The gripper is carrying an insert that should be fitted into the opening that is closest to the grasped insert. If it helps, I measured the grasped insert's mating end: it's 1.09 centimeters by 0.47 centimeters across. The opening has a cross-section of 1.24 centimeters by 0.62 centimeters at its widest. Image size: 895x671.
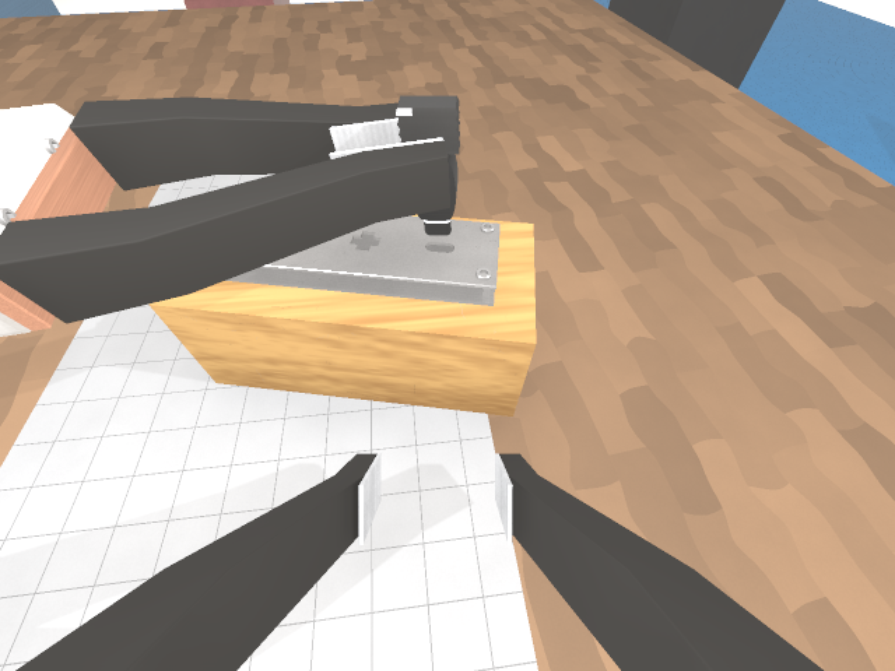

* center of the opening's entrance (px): [440, 247]
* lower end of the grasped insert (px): [438, 231]
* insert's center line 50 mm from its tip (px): [427, 106]
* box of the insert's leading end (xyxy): [425, 227, 450, 235]
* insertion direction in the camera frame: [-0.01, 0.61, 0.79]
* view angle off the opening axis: 50 degrees
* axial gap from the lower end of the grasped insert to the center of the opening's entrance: 7.9 mm
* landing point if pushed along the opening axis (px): [438, 247]
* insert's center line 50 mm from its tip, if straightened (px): [437, 98]
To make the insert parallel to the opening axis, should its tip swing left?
yes
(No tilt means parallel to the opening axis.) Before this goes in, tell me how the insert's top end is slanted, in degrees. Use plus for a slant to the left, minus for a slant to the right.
+3°
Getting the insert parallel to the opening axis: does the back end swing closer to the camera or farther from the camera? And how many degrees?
farther, 5 degrees
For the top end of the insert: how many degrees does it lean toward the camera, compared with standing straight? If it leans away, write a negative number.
+5°
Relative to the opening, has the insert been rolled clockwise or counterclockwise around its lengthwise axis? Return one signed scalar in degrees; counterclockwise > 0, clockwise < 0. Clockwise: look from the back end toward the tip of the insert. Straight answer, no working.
2
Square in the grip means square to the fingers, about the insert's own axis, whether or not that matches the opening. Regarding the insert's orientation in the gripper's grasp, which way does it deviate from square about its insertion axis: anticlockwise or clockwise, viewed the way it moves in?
Clockwise
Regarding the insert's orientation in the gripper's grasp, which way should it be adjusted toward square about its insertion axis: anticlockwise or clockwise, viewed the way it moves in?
Anticlockwise
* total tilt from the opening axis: 6 degrees
